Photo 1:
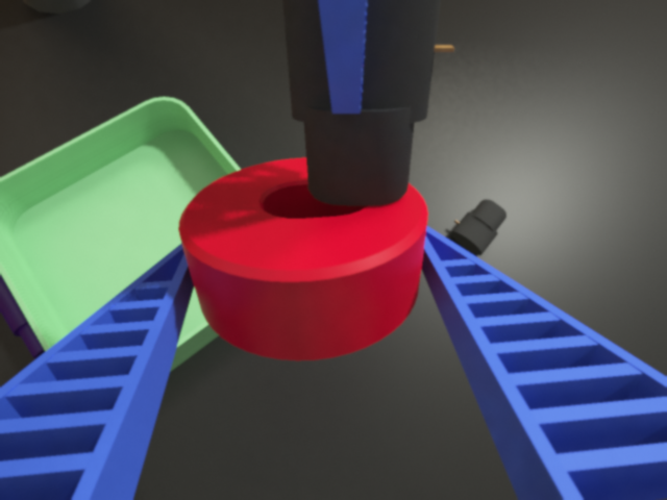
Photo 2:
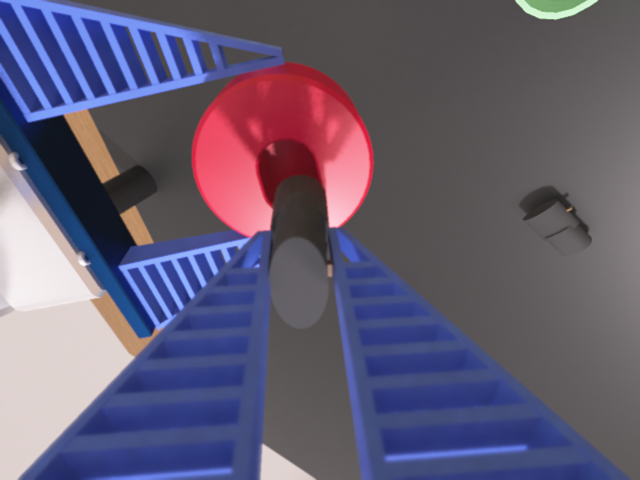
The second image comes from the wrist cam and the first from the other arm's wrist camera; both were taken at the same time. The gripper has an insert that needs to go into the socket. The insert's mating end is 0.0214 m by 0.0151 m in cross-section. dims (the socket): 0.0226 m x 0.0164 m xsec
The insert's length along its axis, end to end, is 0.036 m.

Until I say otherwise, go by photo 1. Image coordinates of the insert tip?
(357, 189)
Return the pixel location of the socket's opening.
(316, 197)
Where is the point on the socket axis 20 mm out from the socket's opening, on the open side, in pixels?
(310, 98)
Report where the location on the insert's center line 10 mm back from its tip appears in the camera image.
(358, 144)
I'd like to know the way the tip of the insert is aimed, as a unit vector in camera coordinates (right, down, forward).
[0.02, 0.81, 0.58]
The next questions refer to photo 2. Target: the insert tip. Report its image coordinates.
(301, 206)
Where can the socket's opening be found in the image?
(289, 179)
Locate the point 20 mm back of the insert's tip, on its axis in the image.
(300, 245)
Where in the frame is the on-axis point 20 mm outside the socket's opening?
(288, 214)
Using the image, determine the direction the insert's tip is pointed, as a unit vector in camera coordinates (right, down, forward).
[-0.03, -0.56, 0.83]
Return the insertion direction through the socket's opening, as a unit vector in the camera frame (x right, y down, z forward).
[-0.05, -0.55, 0.83]
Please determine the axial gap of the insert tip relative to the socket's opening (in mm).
1
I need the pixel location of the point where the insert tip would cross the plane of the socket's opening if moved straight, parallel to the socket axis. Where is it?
(301, 205)
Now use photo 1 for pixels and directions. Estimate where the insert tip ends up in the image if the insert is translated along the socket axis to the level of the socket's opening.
(357, 191)
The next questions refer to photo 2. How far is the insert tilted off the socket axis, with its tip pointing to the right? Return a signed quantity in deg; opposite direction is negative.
1
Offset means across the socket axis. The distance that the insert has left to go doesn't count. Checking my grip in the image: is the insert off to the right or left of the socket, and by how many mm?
Right, 3 mm
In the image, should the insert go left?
Yes
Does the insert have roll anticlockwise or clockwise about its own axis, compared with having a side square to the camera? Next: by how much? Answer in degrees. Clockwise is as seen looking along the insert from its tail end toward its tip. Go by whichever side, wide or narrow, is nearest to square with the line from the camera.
4° anticlockwise
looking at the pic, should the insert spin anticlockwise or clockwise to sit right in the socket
anticlockwise
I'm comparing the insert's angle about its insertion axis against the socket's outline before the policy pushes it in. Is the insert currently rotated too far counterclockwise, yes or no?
No.
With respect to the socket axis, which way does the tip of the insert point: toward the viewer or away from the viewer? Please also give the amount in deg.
0°
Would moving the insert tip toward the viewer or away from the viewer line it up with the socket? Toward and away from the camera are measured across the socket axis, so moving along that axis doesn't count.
toward
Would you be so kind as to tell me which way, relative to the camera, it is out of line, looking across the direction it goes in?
Away from the camera
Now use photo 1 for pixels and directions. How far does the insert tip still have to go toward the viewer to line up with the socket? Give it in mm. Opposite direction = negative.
2
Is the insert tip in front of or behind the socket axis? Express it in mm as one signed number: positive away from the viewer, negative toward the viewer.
2
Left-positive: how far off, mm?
-9 mm
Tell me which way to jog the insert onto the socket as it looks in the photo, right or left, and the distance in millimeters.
Left, 9 millimeters
